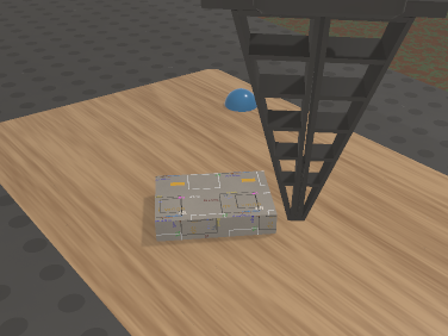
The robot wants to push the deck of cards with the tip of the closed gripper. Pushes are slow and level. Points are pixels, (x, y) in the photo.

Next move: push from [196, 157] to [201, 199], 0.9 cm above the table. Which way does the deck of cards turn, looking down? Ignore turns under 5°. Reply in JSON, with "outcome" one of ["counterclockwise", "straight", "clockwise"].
{"outcome": "counterclockwise"}
